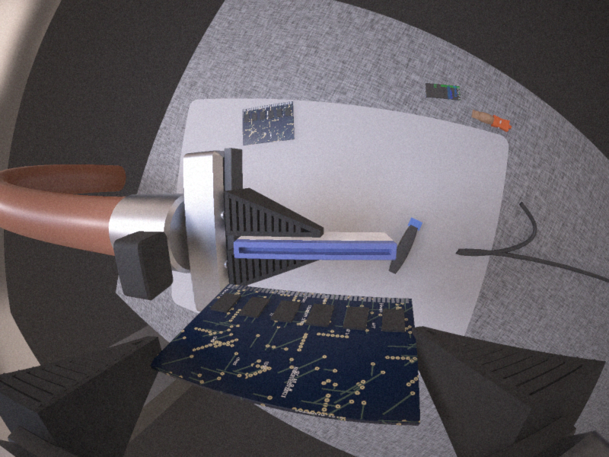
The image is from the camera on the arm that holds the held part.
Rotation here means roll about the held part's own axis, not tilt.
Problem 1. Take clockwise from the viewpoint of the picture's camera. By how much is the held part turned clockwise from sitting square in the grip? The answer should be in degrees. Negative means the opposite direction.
-2
